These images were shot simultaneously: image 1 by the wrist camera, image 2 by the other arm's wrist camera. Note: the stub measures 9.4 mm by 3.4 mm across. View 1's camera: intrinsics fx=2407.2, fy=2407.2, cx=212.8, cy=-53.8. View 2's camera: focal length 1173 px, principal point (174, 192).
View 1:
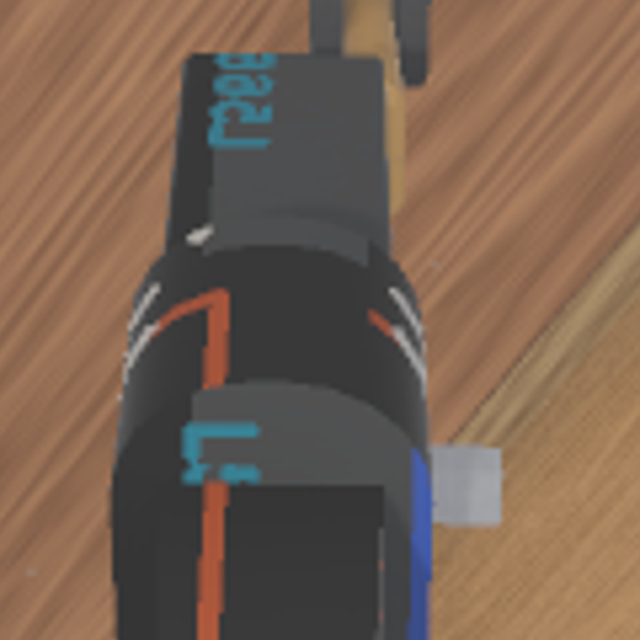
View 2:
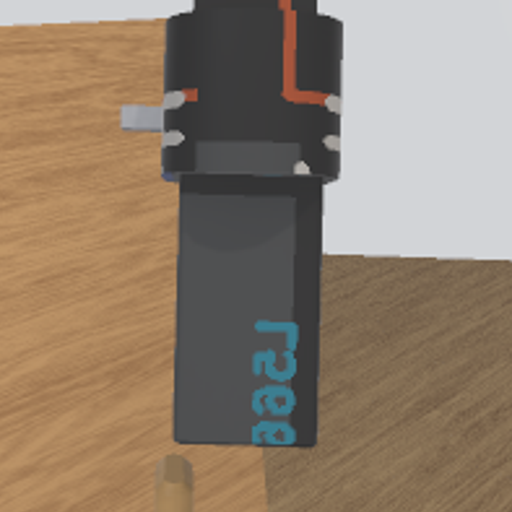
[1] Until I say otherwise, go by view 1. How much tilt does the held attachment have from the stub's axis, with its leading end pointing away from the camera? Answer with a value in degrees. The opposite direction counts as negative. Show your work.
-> Leading end at (283, 178)
30 mm back along its center line: (273, 522)
If it were straight, that would be at (289, 452)
The difference has a component of 72.4 px away from the camera
At about 17.62 px/mm, that's 72.4 / 17.62 = 4.1 mm
Its rear end leans asin(4.1 / 30) = 8° that way, so its leading end points towards the camera
Final answer: -8
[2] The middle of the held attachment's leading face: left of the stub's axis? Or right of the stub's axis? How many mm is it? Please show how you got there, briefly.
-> Leading end at (283, 178), stub at (378, 157)
Gap along the axis ≈ 3.7 mm
Pushed straight on, it lands at (283, 151)
Its miss has a component of 94.6 px left
Scale that way ≈ 16.28 px/mm
Offset = 94.6 / 16.28 = 5.8 mm
Final answer: 5.8 mm left
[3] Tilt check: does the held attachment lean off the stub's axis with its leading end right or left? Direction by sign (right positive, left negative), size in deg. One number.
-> 2
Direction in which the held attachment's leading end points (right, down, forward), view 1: [0.04, -0.48, 0.88]
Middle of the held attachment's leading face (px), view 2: (240, 428)
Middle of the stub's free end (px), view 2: (174, 467)
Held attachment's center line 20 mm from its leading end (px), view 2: (246, 201)
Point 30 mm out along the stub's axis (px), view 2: (174, 129)
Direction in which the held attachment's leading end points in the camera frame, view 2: [-0.03, 1.00, -0.04]
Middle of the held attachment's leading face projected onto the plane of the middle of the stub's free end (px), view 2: (240, 469)
